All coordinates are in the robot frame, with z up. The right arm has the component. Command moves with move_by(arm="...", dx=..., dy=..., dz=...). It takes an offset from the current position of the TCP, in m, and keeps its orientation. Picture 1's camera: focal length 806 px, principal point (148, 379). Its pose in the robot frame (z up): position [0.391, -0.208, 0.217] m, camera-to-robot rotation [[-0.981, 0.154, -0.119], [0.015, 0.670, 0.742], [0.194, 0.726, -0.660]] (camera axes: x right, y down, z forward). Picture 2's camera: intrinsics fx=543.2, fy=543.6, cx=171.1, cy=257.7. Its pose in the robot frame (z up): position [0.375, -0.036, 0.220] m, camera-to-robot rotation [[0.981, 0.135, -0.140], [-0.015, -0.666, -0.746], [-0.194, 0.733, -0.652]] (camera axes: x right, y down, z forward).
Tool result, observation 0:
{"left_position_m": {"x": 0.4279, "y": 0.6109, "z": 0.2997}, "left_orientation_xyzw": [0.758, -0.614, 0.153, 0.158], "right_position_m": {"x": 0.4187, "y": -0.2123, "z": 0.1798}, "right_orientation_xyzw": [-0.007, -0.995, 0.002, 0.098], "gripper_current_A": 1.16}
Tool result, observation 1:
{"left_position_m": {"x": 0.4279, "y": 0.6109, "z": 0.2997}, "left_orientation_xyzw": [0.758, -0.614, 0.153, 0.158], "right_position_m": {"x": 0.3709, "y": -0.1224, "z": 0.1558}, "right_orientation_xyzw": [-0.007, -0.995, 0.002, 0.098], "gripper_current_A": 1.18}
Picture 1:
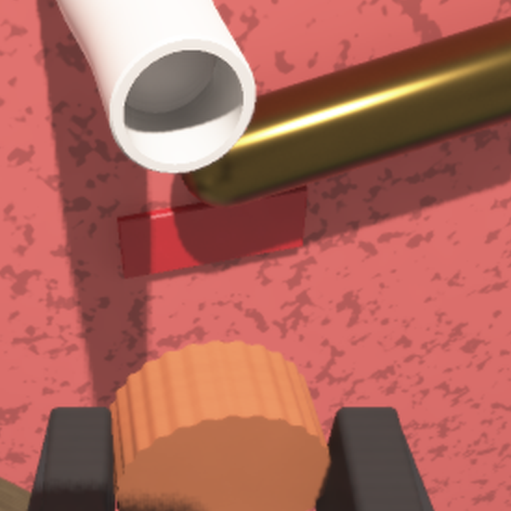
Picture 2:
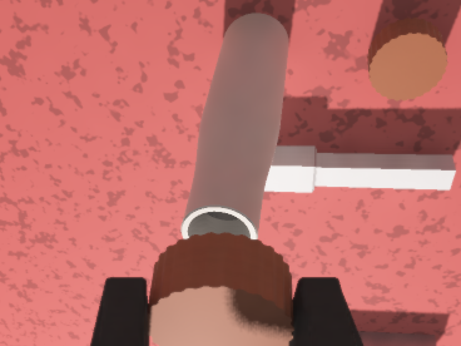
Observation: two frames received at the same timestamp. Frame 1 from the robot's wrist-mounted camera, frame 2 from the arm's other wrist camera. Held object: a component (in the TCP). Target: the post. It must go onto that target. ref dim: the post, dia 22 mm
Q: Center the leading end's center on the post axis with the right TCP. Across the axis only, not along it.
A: move_by(arm="right", dx=-0.0044, dy=-0.0251, dz=0.0000)

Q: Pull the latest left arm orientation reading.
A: [0.758, -0.614, 0.153, 0.158]
